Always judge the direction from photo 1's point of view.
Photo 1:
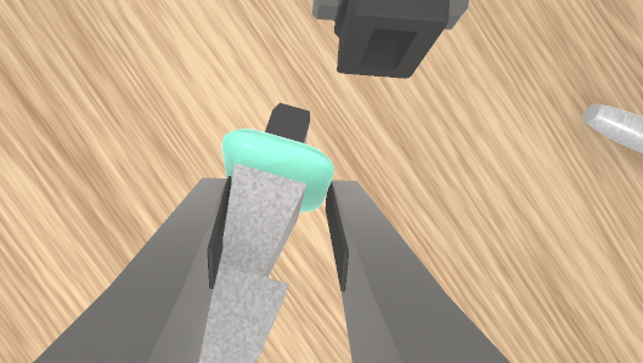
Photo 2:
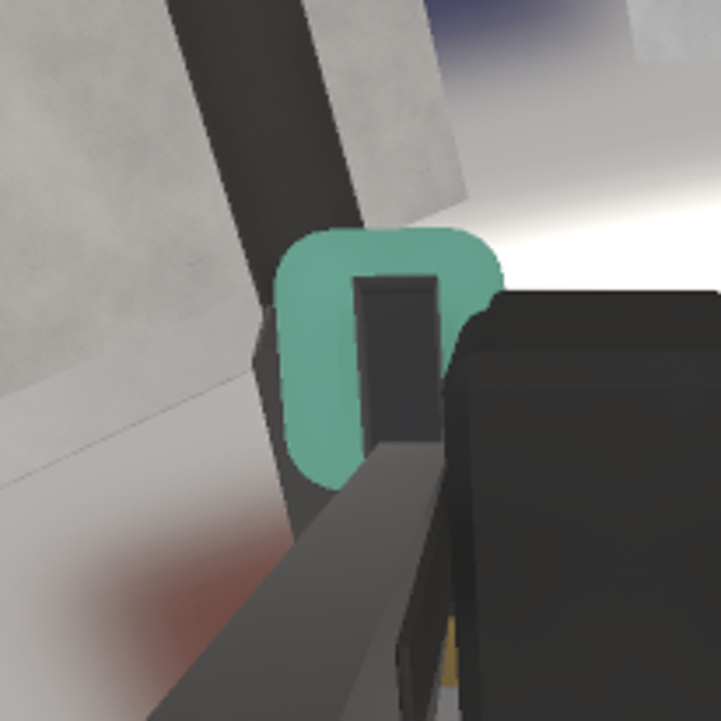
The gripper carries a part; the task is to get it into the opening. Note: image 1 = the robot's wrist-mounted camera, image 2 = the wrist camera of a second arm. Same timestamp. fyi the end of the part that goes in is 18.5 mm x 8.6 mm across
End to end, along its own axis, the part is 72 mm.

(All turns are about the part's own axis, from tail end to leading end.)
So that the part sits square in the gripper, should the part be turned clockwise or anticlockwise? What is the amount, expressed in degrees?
Anticlockwise, 2 degrees
